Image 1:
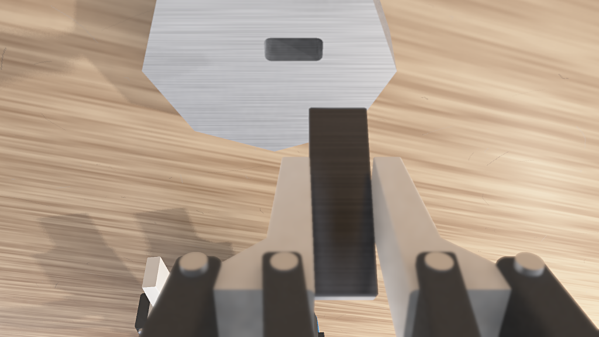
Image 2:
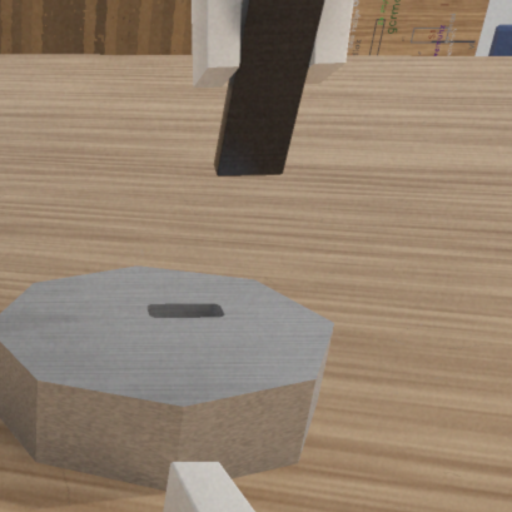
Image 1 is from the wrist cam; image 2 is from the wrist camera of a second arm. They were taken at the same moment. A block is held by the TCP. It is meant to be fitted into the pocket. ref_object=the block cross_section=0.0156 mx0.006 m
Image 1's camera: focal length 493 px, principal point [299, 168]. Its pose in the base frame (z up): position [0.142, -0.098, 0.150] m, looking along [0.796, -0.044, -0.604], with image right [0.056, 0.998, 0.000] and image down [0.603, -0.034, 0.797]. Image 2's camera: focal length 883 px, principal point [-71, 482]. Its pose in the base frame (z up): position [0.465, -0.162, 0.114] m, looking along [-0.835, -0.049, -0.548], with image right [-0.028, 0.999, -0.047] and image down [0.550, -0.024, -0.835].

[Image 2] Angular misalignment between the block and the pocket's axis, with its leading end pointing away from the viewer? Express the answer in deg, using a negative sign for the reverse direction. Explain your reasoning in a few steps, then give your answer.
If it were straight, the block would be seen about 76° from end-on
It's seen about 63° from end-on
Its back end leans 76 - 63 = 13° toward the viewer, so its leading end points away from the viewer
Final answer: 13
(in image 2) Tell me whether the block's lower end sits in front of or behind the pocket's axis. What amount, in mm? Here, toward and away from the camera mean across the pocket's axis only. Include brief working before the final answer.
Image 2: leading end at [247, 171], pocket at [185, 310]
Image 1: leading end at [337, 111], pocket at [293, 49]
Let g be the gap along the axis, d the offset away from image 2's camera, and s the offset to the right in image 2
s ≈ 10.6 mm
In image 2 it looks 34.2 mm out along the axis: 0.93 g + 0.38 d - 0.01 s = 34.2
In image 1 it looks 16.4 mm out along the axis: 0.63 g - 0.76 d + 0.15 s = 16.4
Solving: g = 33.5 mm, d = 8.3 mm
Final answer: 8.3 mm behind
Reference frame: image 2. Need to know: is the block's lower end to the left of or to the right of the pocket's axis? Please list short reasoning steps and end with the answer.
Leading end at [247, 171], pocket at [185, 310]
Gap along the axis ≈ 33.6 mm
Pushed straight in, it lands at [228, 301]
Its miss has a component of 41.8 px to the right
Scale that way ≈ 3.96 px/mm
Offset = 41.8 / 3.96 = 10.6 mm
Final answer: right
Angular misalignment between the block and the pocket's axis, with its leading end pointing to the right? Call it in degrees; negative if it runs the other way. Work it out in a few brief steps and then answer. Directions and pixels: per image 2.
Leading end at [247, 171]
30 mm back along its center line: [274, 43]
If it were straight, that would be at [267, 34]
The difference has a component of 7.5 px to the right
At about 4.75 px/mm, that's 7.5 / 4.75 = 1.6 mm
Its back end leans asin(1.6 / 30) = 3° that way, so its leading end points to the left
Final answer: -3
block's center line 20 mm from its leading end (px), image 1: [339, 179]
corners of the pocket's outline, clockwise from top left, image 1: [263, 37], [323, 37], [322, 61], [265, 61]
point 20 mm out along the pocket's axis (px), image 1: [293, 93]
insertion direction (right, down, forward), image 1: [0.00, -0.80, 0.60]
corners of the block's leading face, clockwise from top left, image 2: [215, 166], [276, 165], [280, 175], [218, 176]
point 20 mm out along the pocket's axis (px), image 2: [194, 234]
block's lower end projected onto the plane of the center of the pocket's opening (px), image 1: [332, 34]
